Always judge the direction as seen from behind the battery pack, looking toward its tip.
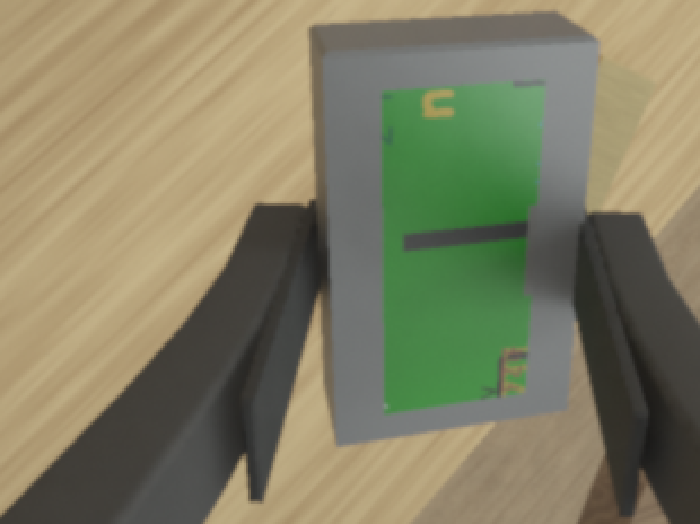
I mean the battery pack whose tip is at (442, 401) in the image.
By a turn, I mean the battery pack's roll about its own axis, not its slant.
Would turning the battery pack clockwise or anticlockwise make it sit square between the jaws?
clockwise
